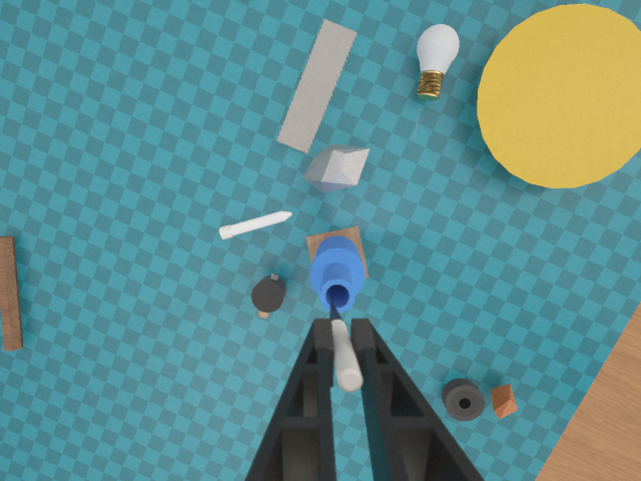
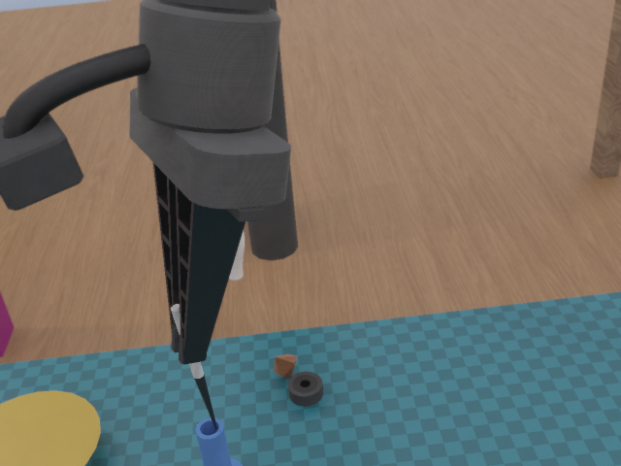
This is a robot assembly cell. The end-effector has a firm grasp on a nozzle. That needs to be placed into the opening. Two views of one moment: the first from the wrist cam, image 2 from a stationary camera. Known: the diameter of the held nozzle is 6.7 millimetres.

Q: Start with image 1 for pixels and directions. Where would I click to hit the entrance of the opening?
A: (337, 296)
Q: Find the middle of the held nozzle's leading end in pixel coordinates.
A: (331, 302)
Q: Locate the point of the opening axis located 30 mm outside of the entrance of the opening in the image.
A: (337, 313)
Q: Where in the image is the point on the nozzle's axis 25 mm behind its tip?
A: (334, 314)
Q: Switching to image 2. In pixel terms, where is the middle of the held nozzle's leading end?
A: (216, 428)
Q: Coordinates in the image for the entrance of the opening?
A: (209, 427)
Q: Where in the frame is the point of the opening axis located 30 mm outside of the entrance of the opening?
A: (202, 395)
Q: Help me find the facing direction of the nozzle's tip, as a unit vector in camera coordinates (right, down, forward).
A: [0.17, 0.84, 0.52]
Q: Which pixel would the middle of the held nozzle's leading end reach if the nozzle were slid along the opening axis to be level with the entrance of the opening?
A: (216, 428)
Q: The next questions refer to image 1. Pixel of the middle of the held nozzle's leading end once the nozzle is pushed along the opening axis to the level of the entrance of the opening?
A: (331, 302)
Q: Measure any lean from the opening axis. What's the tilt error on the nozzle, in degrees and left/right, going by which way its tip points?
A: 4° left
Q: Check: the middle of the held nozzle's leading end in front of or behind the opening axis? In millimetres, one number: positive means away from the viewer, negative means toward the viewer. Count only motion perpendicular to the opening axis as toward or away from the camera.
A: 3.7
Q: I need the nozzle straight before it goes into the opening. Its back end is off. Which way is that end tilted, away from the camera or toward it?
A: Toward the camera.
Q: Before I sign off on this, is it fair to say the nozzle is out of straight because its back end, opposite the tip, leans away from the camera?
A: No
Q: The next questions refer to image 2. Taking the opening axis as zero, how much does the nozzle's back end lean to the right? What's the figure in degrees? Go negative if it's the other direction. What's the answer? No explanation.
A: -5
